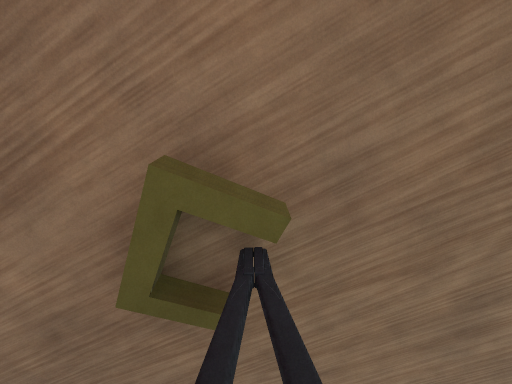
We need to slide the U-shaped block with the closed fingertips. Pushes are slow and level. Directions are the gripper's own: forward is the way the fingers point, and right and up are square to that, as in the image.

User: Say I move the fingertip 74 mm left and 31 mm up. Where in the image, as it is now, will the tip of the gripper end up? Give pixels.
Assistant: (121, 217)

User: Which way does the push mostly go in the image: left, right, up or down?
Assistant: left

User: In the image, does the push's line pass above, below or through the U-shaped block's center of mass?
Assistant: Above it

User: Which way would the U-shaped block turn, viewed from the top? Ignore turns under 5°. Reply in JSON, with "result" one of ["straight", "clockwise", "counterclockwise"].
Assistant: {"result": "counterclockwise"}
